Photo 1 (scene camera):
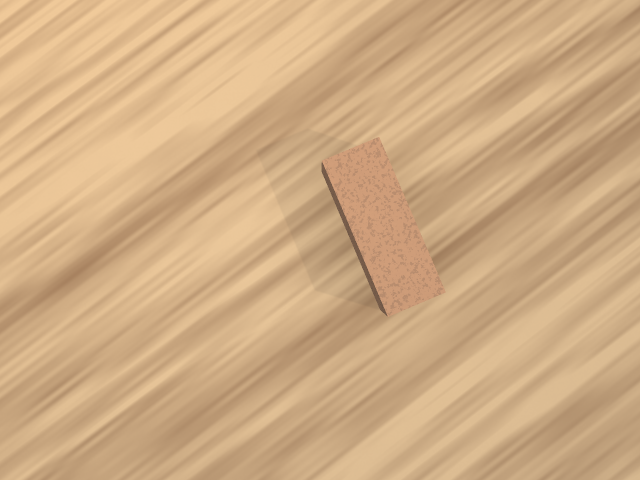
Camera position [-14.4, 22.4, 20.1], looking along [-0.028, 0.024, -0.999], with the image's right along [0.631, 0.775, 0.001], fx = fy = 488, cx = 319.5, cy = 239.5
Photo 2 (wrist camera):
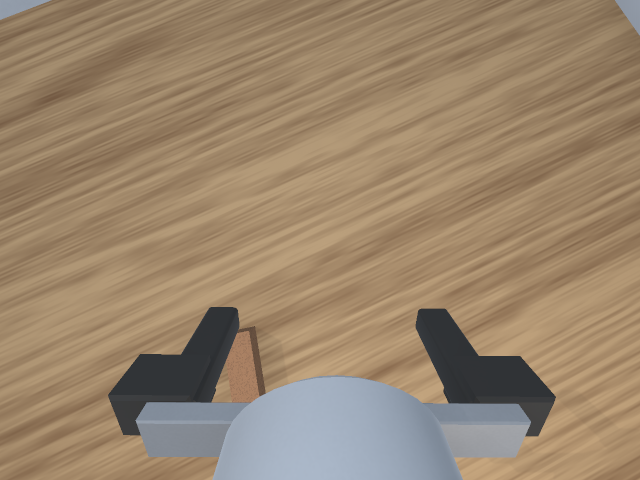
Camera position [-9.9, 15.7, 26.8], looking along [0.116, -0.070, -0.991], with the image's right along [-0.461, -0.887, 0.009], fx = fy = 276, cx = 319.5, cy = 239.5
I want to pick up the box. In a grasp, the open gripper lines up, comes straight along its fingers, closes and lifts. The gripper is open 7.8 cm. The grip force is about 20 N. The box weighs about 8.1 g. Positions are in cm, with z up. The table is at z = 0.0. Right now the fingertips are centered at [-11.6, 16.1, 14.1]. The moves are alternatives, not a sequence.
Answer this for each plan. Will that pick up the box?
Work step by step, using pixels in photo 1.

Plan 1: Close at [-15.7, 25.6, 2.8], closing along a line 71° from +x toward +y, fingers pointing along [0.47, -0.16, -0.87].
Open fingertips: [262, 209] and [467, 136]
Their height above the table: 2.8 cm
Way in: clear.
Between the pads: nothing. They close 0.3 cm short of it.
Answer: No.

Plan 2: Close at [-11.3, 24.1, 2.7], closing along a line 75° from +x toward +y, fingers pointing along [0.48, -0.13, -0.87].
Open fingertips: [311, 341] and [510, 251]
Their height above the table: 2.7 cm
Way in: clear.
Between the pads: nothing. They close 0.2 cm short of it.
Answer: No.
